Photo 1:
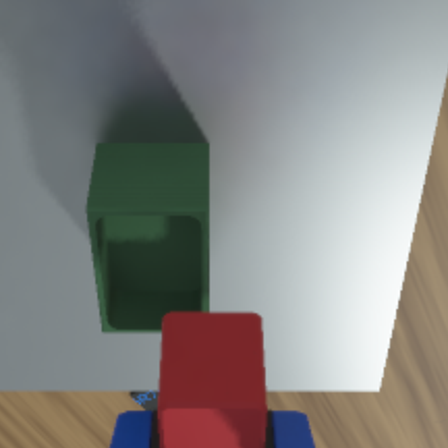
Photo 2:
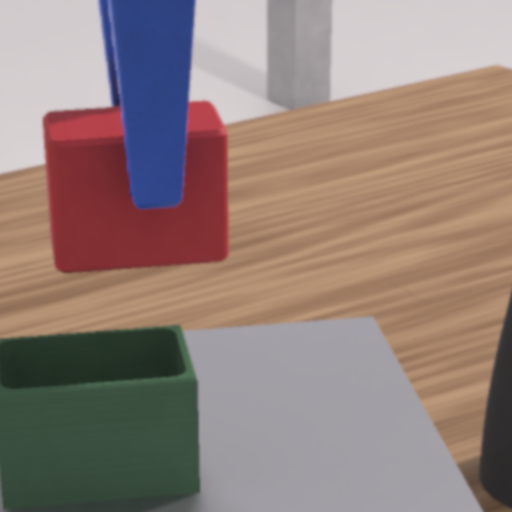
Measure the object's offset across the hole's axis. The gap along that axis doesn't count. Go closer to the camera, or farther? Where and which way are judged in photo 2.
Closer.
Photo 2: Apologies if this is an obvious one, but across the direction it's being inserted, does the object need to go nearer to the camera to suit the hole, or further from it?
nearer
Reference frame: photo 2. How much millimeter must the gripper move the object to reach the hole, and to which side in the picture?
8.5 mm to the left
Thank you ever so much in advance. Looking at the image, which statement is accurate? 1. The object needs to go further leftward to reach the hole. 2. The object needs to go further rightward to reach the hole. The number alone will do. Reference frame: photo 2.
1
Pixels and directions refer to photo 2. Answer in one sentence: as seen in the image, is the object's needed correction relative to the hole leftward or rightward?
Its needed correction is leftward.
